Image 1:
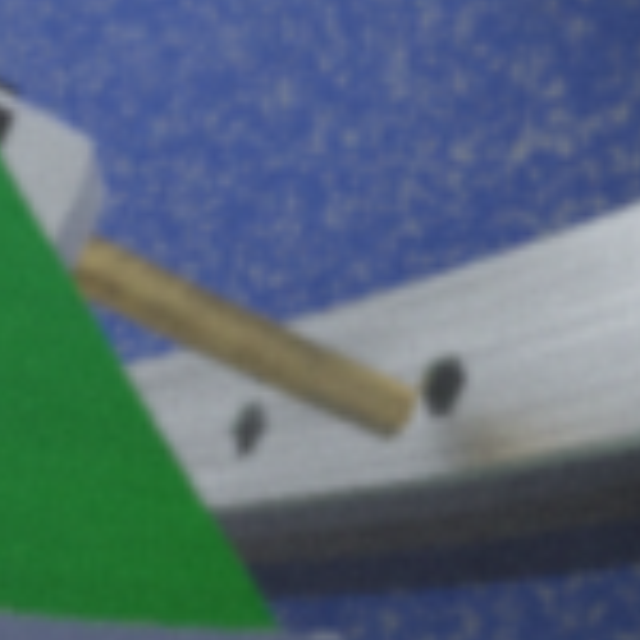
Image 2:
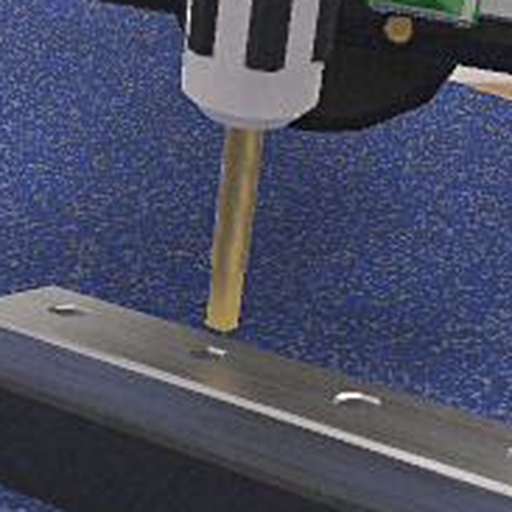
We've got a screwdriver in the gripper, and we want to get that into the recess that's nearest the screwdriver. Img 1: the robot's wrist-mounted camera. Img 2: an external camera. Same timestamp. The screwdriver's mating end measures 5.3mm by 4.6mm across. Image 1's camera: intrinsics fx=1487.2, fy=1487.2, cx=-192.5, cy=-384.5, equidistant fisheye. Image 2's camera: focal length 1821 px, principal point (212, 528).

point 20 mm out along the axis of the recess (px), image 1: (269, 321)
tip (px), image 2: (221, 323)
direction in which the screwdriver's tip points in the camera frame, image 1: [0.87, 0.46, -0.18]
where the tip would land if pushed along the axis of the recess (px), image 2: (220, 348)
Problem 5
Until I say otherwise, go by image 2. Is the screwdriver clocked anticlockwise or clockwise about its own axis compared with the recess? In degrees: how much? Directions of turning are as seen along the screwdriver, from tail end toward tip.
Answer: Hard to tell from this view: somewhere between 2° clockwise and 35° anticlockwise. I'd look again from closer, or from another side.
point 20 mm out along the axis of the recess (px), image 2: (211, 218)
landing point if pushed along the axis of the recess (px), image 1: (434, 426)
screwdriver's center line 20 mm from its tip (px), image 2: (236, 201)
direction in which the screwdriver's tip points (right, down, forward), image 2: [-0.10, 0.79, 0.60]
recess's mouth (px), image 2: (203, 352)
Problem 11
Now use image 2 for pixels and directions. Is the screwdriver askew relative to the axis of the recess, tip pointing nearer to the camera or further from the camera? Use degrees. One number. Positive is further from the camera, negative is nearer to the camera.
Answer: 15
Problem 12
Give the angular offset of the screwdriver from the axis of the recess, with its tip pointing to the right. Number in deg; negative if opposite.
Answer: -3
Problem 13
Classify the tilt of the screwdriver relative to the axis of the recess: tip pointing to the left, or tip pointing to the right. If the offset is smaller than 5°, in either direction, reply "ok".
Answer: ok
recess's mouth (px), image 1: (439, 387)
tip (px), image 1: (403, 415)
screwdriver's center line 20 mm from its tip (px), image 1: (209, 325)
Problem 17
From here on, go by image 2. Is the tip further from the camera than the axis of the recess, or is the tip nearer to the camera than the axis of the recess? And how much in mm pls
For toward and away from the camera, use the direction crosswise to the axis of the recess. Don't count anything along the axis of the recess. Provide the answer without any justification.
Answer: 2.9 mm further
